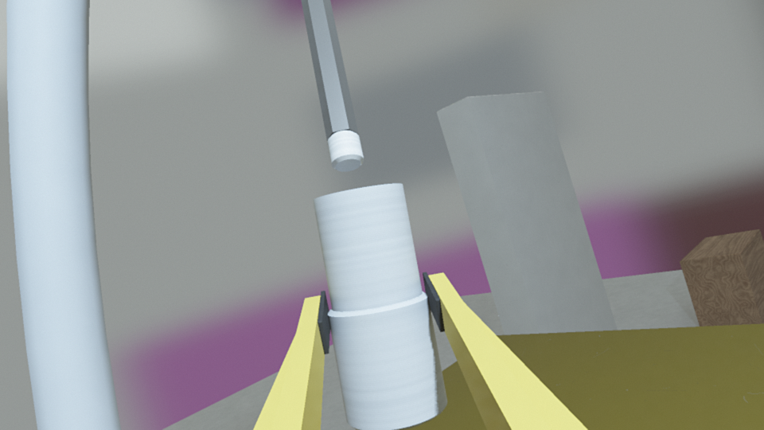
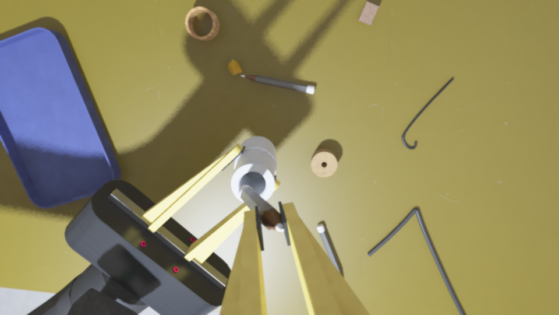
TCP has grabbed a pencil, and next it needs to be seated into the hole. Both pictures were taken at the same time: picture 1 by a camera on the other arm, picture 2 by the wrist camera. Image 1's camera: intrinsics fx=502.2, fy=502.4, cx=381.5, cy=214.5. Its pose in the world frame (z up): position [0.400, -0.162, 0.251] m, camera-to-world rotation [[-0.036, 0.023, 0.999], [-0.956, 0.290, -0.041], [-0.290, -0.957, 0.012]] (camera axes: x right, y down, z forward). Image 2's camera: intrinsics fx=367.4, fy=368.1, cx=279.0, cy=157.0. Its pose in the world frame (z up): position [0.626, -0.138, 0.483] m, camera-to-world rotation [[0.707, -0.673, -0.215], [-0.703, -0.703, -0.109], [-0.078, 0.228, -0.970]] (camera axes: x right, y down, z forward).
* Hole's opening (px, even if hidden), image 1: (357, 192)
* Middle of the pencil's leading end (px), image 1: (348, 165)
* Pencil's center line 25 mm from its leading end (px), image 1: (334, 94)
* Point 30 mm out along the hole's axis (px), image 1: (340, 95)
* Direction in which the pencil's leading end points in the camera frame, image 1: [0.20, 0.91, -0.35]
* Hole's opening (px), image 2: (252, 184)
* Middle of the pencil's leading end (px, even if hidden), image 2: (245, 192)
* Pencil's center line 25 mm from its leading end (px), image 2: (251, 199)
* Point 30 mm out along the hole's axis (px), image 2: (249, 204)
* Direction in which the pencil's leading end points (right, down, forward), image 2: [-0.23, -0.05, 0.97]
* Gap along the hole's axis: 8.0 mm
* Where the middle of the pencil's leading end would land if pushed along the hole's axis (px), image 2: (246, 187)
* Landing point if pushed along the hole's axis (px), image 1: (353, 192)
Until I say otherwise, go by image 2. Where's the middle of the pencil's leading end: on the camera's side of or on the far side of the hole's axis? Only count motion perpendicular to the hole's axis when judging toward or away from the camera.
Far side
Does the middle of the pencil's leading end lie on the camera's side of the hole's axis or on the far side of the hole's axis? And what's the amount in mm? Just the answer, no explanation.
2.9 mm to the far side
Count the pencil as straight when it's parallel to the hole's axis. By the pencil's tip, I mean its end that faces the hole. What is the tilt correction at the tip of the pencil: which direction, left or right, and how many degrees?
Right, 10°
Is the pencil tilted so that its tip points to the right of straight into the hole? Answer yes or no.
no
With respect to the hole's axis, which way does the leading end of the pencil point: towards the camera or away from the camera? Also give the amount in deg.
16 degrees away
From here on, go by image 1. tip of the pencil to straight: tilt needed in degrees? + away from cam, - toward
+19°
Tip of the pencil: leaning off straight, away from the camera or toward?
Toward
